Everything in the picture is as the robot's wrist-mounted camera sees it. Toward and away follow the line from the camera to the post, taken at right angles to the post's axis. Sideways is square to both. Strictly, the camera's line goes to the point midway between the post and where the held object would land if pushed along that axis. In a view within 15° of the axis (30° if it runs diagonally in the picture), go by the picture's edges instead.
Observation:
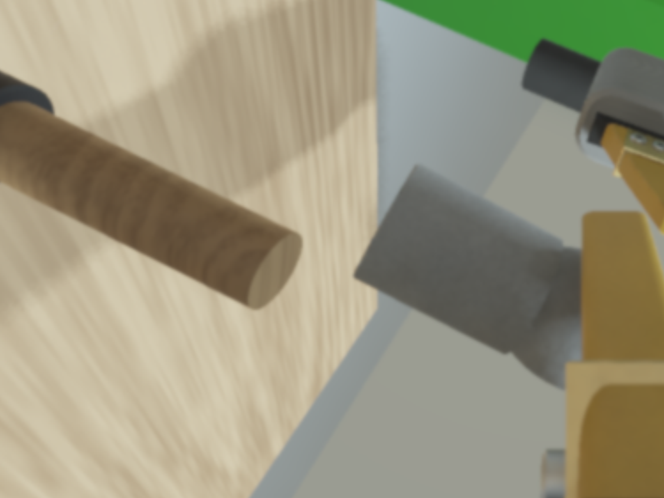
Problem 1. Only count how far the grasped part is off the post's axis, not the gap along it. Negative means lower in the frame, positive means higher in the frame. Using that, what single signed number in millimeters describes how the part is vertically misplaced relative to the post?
+12.4 mm
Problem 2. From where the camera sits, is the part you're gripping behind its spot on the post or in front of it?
In front
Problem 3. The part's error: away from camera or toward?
Toward the camera.
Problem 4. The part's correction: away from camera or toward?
Away from the camera.
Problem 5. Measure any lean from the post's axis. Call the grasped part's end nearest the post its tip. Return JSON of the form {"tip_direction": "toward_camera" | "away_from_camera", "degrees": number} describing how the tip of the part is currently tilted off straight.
{"tip_direction": "toward_camera", "degrees": 15}
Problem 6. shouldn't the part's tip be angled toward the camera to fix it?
no
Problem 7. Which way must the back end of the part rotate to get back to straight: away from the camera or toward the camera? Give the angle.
Toward the camera, 15°
